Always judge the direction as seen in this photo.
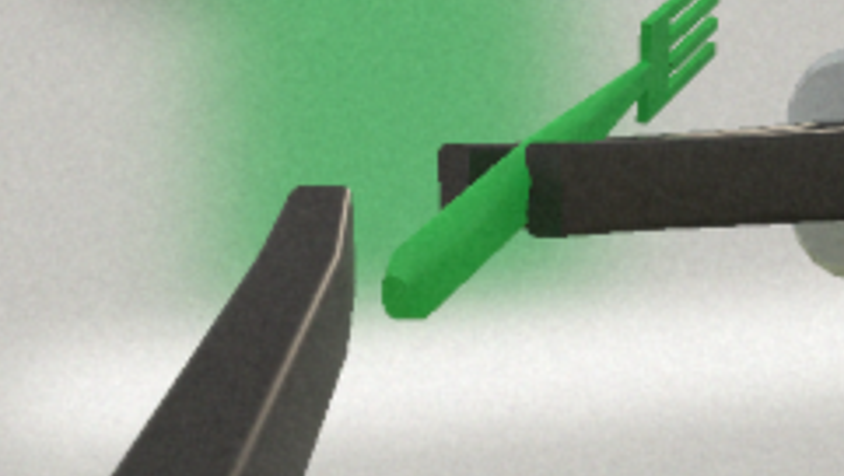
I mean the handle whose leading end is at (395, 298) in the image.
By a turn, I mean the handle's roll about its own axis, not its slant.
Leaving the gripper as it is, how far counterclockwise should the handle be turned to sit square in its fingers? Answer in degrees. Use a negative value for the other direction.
+20
